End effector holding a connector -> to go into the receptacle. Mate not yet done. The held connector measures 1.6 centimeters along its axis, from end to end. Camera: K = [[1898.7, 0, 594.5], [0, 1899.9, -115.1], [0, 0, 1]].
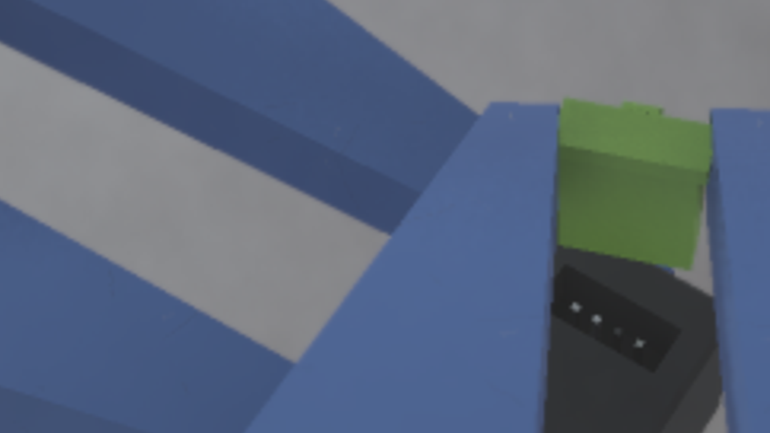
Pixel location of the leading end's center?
(629, 238)
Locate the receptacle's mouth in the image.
(608, 317)
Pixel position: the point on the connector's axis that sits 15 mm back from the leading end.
(634, 140)
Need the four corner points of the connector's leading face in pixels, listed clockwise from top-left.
(570, 205), (700, 230), (691, 272), (558, 246)
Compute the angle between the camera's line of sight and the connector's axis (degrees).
36°
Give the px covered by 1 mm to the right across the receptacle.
10.1
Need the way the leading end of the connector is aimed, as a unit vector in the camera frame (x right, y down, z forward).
[-0.02, 0.72, 0.69]
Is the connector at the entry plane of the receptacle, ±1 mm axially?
no
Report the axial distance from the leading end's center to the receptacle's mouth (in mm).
10 mm
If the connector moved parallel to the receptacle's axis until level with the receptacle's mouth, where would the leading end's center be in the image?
(621, 295)
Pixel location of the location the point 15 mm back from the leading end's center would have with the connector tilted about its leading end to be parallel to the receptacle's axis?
(642, 145)
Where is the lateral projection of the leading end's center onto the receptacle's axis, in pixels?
(616, 260)
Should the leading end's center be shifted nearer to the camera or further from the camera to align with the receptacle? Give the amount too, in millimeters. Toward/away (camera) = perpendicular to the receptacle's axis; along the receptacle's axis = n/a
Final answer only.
nearer, 3 mm
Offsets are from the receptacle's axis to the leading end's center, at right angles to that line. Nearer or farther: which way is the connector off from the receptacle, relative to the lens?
Farther
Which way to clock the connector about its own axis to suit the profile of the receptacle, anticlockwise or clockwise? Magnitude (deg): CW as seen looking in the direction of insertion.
clockwise, 19°
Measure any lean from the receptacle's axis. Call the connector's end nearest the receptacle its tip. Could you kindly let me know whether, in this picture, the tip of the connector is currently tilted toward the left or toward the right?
The tip is tilted toward the right.
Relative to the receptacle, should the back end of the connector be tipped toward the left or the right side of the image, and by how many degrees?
Toward the right side, 3 degrees
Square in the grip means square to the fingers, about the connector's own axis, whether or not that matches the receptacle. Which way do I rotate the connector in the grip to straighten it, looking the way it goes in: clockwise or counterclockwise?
counterclockwise
